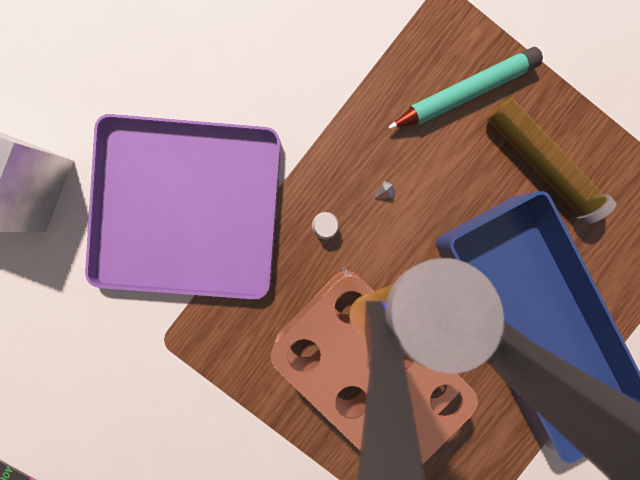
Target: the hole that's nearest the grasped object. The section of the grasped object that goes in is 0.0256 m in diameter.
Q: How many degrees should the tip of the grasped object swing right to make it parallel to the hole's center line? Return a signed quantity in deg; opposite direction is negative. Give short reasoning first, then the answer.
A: Tip at (369, 315)
50 mm back along its center line: (386, 315)
If it were straight, that would be at (386, 339)
The difference has a component of 0.6 px right
At about 2.03 px/mm, that's 0.6 / 2.03 = 0.3 mm
Its rear end leans asin(0.3 / 50) = 0° that way
=> 0

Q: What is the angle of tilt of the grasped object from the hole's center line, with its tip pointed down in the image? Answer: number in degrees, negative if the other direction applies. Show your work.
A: Tip at (369, 315)
50 mm back along its center line: (386, 315)
If it were straight, that would be at (386, 339)
The difference has a component of 23.2 px up in the image
At about 2.03 px/mm, that's 23.2 / 2.03 = 11.4 mm
Its rear end leans asin(11.4 / 50) = 13° that way, so its tip points down in the image
=> 13

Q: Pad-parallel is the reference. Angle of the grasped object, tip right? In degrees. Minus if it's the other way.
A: 0

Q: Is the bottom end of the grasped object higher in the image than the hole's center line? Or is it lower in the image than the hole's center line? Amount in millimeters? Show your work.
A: Tip at (369, 315), hole at (351, 307)
Gap along the axis ≈ 54.1 mm
Pushed straight in, it lands at (358, 299)
Its miss has a component of 8.3 px up in the image
Scale that way ≈ 1.28 px/mm
Offset = 8.3 / 1.28 = 6.5 mm
=> higher, 6.5 mm

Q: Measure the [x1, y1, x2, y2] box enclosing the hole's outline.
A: [334, 291, 368, 324]

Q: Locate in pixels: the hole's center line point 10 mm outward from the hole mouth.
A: (353, 310)

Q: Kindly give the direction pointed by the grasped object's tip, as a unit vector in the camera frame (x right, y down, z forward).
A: [-0.03, 0.21, 0.98]

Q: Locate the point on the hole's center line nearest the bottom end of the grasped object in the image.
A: (360, 325)
